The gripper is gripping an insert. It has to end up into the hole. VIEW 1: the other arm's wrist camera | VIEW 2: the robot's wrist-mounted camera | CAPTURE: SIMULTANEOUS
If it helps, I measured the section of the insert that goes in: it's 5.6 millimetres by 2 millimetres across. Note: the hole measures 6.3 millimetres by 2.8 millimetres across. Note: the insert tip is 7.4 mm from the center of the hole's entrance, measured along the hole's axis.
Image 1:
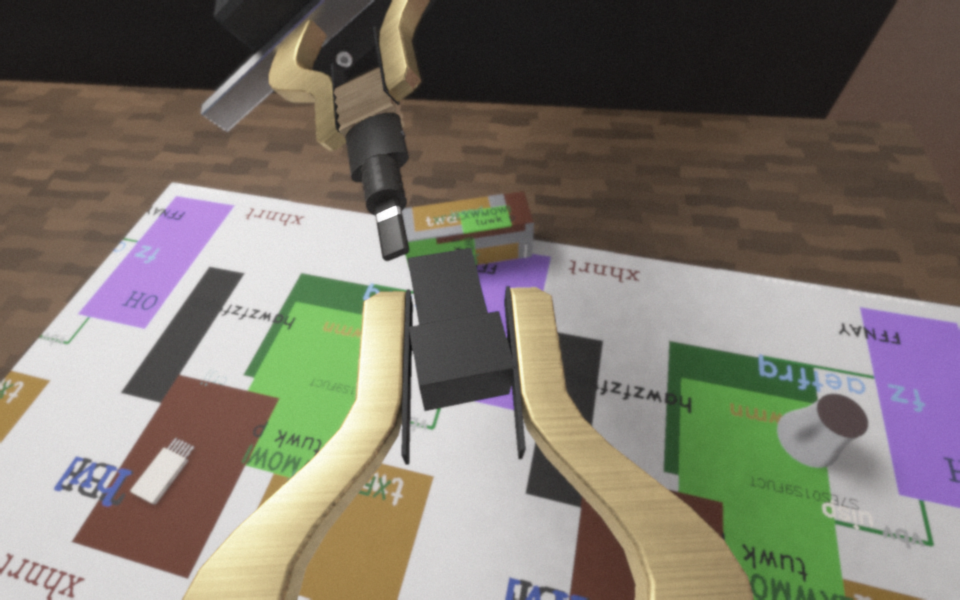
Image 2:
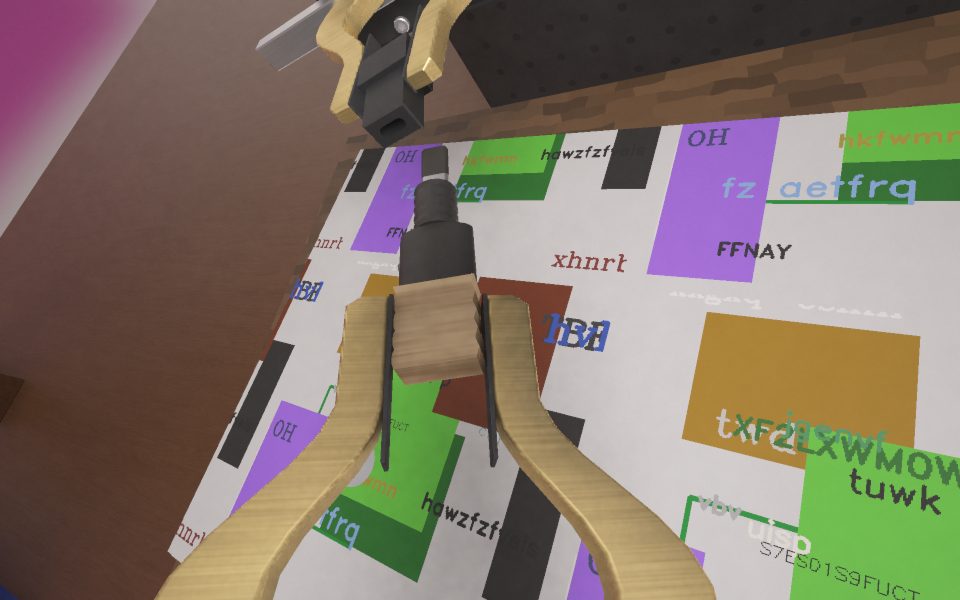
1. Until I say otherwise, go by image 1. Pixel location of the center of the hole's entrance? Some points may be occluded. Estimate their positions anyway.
[440, 264]

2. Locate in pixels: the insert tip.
[396, 254]

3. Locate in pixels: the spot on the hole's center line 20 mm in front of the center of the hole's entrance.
[422, 183]

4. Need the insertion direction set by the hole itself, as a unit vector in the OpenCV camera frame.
[0.21, 0.83, -0.52]

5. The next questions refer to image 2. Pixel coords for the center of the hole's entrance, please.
[393, 127]

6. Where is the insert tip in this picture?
[434, 150]

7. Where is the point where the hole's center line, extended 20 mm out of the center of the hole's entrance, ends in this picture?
[389, 193]

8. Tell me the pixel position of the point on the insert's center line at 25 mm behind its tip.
[436, 240]

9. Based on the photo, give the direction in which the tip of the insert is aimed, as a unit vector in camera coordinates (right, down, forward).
[-0.07, -0.82, 0.57]

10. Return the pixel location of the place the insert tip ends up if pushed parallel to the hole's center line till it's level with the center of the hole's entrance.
[434, 128]

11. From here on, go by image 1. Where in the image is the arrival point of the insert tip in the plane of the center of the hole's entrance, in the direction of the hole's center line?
[401, 287]

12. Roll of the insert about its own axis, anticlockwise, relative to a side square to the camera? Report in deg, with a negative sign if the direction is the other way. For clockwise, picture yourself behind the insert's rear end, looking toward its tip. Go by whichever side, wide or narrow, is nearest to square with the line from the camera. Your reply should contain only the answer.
-21

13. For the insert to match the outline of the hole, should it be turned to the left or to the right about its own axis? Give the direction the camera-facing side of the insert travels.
Right

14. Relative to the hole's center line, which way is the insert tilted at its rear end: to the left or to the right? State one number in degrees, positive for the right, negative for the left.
-1

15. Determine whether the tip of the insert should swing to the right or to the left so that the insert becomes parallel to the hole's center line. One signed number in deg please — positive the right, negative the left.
-1

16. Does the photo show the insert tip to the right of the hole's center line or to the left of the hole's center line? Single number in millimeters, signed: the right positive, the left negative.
-8

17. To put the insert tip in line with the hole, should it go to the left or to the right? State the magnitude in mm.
8 mm right

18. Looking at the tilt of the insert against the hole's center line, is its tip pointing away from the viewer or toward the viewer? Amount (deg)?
1° away

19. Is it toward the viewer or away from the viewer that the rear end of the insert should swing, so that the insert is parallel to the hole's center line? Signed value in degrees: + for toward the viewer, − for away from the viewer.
-1

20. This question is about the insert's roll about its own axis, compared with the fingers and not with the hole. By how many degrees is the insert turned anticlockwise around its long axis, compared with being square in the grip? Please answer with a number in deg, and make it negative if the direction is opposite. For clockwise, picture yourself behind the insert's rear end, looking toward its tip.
14

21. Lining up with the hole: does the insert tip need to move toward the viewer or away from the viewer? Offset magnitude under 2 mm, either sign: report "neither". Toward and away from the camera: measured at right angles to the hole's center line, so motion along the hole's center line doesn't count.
Toward

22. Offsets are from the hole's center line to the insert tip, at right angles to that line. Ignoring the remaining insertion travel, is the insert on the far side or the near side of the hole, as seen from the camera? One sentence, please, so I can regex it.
It is on the far side.

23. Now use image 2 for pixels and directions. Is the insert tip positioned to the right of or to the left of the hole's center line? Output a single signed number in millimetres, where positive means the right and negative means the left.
9

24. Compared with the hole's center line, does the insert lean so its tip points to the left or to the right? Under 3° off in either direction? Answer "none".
none
